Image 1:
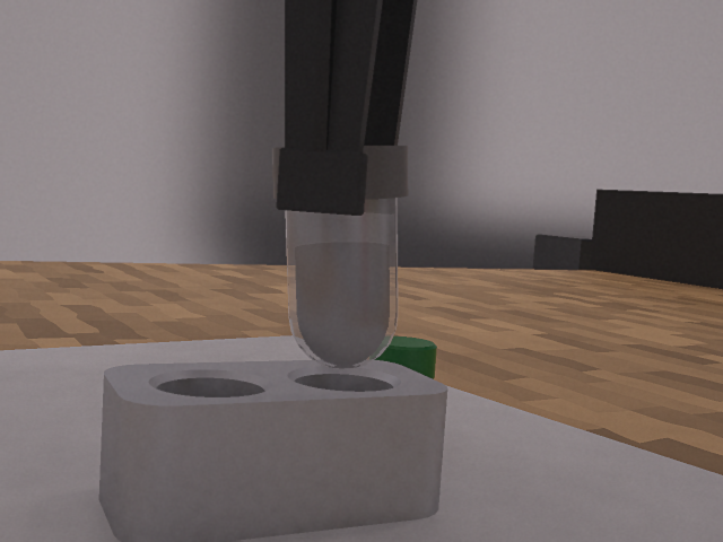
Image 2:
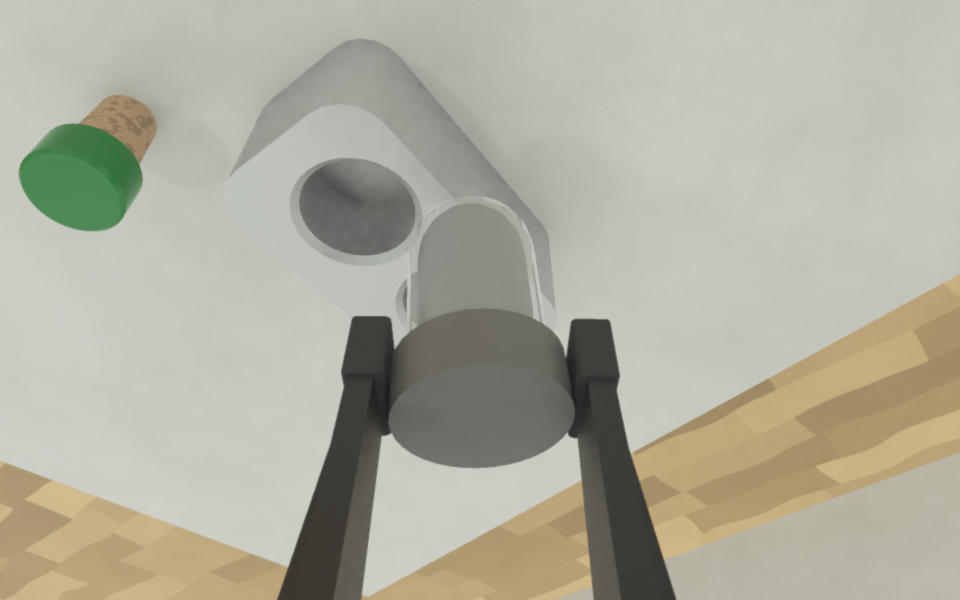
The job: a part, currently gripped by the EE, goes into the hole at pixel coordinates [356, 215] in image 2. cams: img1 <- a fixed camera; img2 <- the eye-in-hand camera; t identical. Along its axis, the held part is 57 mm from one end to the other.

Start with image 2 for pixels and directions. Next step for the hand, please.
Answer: Tilt the part's tail end 4 deg to the left and 3 deg nearer to the camera, pivoting on its leading end. Move the part 27 mm to the left and 11 mm further from the camera. Then guide it straight in.
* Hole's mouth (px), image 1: [344, 378]
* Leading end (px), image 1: [344, 367]
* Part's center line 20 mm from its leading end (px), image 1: [343, 291]
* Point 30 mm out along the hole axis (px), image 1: [350, 277]
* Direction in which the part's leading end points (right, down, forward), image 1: [0.02, 0.99, 0.14]
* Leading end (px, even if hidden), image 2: [468, 218]
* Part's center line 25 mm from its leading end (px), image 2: [473, 294]
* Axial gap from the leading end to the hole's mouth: 9 mm
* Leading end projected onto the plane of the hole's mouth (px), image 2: [469, 196]
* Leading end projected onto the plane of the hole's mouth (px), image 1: [342, 402]

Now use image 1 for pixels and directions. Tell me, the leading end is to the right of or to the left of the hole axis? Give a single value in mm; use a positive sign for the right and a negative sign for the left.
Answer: 0

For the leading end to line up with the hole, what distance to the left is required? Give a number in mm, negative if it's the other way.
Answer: 0
